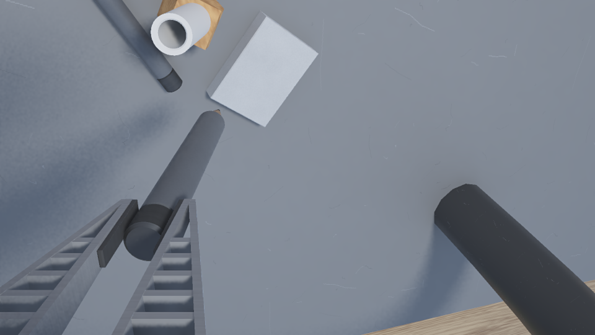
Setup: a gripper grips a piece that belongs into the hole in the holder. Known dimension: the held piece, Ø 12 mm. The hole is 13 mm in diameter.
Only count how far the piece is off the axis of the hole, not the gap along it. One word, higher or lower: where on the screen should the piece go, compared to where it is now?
higher

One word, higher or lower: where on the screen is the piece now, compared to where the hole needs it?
lower

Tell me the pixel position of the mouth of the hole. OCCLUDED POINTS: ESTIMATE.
(171, 34)

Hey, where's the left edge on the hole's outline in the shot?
(157, 34)

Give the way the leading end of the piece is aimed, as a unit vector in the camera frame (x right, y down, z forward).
[0.00, -0.40, 0.92]

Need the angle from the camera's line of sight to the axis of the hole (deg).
17

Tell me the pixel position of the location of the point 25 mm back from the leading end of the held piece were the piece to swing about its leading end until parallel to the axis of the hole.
(209, 127)
